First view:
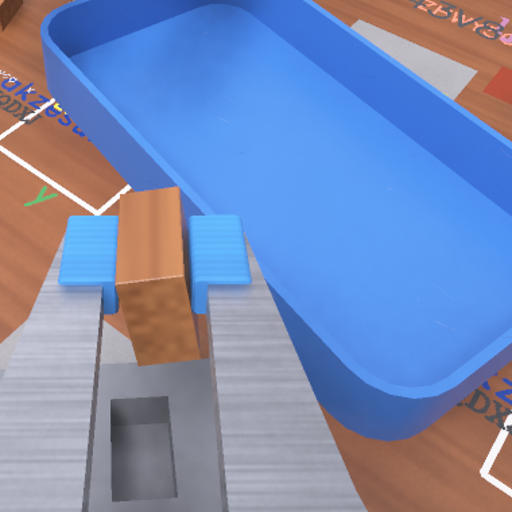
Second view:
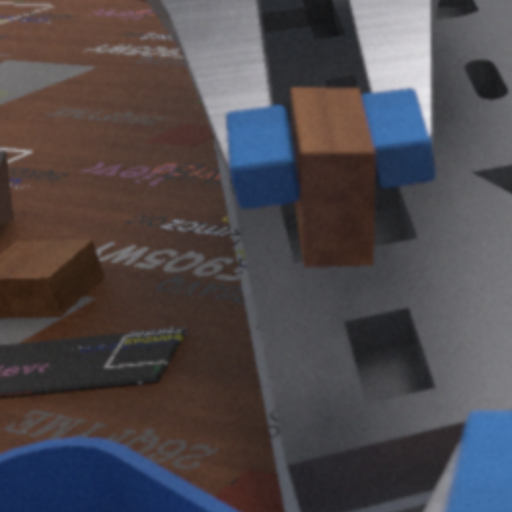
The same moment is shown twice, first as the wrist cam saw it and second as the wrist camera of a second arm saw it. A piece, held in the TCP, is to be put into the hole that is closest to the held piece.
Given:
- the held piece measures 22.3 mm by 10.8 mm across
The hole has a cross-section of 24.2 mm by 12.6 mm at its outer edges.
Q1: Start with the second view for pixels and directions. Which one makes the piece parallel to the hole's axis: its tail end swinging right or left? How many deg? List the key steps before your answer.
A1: Leading end at (332, 230)
20 mm back along its center line: (331, 121)
If it were straight, that would be at (310, 127)
The difference has a component of 21.9 px right
At about 6.63 px/mm, that's 21.9 / 6.63 = 3.3 mm
Its tail end leans asin(3.3 / 20) = 9° that way, so its leading end points left
So: Left, 9°

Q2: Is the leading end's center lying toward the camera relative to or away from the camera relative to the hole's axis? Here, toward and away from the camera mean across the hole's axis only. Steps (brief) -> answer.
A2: The second view: leading end at (332, 230), hole at (388, 353)
The first view: leading end at (168, 314), hole at (141, 445)
Let g be the gap along the axis, d the offset away from the second view's camera, and s the offset to the right in the second view
s ≈ -5.2 mm
In the second view it looks 21.8 mm out along the axis: 0.75 g + 0.66 d + 0.01 s = 21.8
In the first view it looks 22.4 mm out along the axis: 0.59 g - 0.81 d + 0.02 s = 22.4
Solving: g = 32.7 mm, d = -4.0 mm
So: Toward

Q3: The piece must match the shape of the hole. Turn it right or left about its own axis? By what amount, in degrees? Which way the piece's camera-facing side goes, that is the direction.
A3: Right, 4°

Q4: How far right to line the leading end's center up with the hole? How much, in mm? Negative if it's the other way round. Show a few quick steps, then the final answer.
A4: Leading end at (332, 230), hole at (388, 353)
Gap along the axis ≈ 32.7 mm
Pushed straight in, it lands at (363, 373)
Its miss has a component of 28.6 px left
Scale that way ≈ 5.55 px/mm
Offset = 28.6 / 5.55 = 5.2 mm
So: 5.2

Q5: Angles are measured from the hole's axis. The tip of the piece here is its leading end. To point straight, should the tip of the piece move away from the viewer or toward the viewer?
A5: away

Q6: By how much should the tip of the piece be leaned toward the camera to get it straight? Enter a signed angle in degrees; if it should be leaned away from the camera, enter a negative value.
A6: -4°

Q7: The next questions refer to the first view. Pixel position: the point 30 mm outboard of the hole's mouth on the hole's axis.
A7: (140, 341)

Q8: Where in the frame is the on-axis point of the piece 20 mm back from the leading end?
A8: (149, 233)

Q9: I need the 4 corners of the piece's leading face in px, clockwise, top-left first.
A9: (140, 274), (194, 267), (200, 359), (138, 367)

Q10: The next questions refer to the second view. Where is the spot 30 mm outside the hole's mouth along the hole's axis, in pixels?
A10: (363, 224)

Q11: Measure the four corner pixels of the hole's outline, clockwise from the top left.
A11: (343, 321), (408, 307), (436, 388), (366, 404)

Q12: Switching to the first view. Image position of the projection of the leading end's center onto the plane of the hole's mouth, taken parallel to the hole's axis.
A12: (166, 428)
